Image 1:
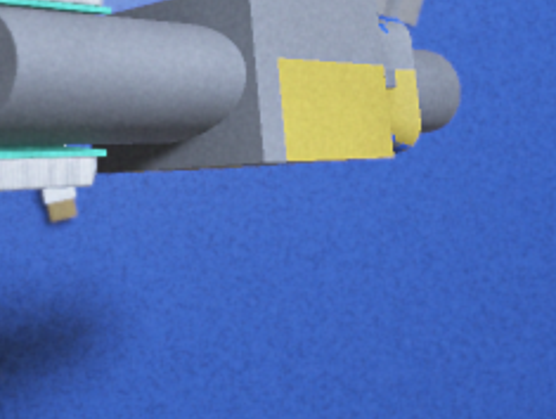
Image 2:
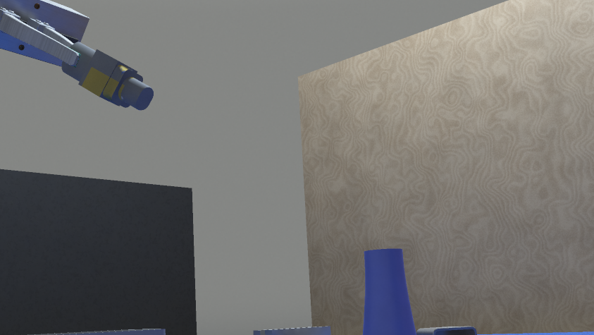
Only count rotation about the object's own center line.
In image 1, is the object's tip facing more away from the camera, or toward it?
Away
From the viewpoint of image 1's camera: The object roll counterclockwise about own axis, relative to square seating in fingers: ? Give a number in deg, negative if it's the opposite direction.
8
